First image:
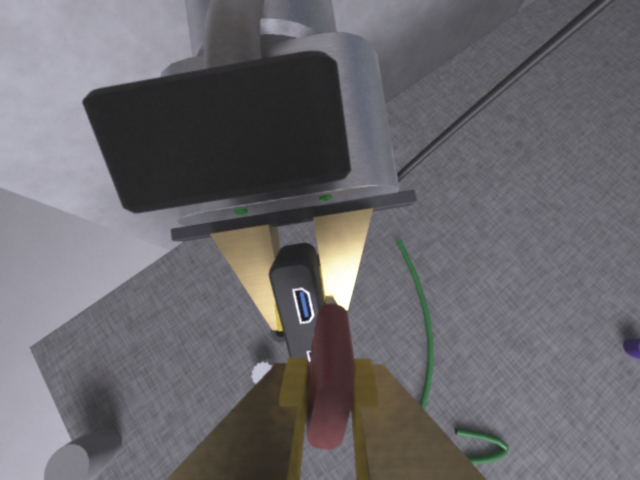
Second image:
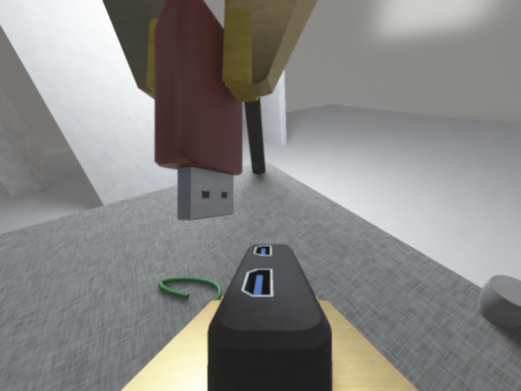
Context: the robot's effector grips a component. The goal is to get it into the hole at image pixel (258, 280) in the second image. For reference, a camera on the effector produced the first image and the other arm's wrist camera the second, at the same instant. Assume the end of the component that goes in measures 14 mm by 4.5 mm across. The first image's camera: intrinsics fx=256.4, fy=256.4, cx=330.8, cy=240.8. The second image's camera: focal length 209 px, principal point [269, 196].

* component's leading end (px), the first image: [328, 315]
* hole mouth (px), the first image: [304, 305]
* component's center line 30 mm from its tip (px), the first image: [329, 390]
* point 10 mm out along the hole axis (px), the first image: [301, 321]
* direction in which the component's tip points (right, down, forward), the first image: [-0.01, -0.28, 0.96]
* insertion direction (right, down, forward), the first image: [-0.02, -0.31, 0.95]
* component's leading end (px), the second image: [205, 216]
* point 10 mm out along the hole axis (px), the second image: [258, 232]
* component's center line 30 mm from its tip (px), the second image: [205, 64]
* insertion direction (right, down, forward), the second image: [0.00, 1.00, -0.04]
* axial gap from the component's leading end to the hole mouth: 14 mm
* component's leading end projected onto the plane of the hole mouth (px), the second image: [205, 286]
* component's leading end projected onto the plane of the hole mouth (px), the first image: [328, 294]

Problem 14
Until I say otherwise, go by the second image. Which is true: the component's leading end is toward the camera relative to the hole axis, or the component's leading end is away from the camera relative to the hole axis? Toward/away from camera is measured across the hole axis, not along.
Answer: toward

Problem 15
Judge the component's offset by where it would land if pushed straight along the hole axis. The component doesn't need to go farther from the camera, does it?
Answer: Yes, it does.

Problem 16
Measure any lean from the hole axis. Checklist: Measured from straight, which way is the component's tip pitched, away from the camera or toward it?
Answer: The tip is pitched 2° away from the camera.

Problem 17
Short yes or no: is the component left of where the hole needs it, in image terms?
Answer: Yes

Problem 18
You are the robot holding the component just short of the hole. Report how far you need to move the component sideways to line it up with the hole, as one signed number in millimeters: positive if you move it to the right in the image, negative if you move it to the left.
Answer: +11 mm

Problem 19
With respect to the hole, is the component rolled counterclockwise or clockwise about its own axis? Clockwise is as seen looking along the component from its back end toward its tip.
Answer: clockwise

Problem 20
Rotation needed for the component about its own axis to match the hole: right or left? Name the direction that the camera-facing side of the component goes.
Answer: right
